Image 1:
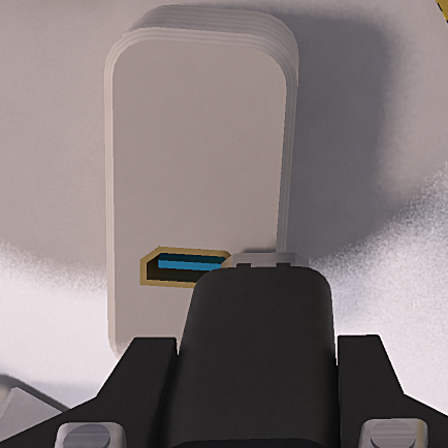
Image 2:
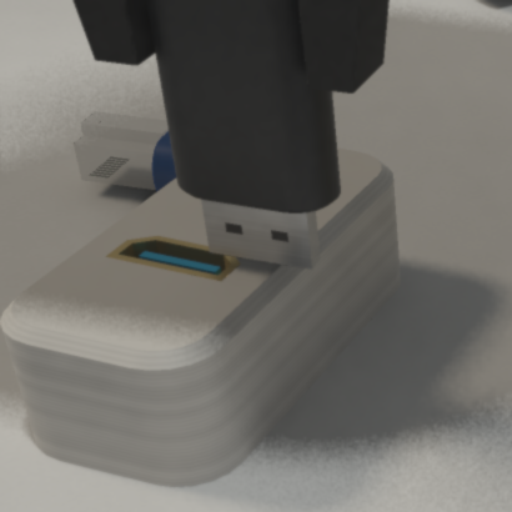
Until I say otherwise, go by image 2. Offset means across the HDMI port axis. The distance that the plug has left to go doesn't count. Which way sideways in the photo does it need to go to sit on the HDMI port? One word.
left

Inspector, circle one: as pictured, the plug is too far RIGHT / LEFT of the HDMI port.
Right

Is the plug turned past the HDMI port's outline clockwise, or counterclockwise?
counterclockwise

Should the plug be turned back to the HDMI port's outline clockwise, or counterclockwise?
clockwise

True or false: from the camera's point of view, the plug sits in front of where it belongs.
True
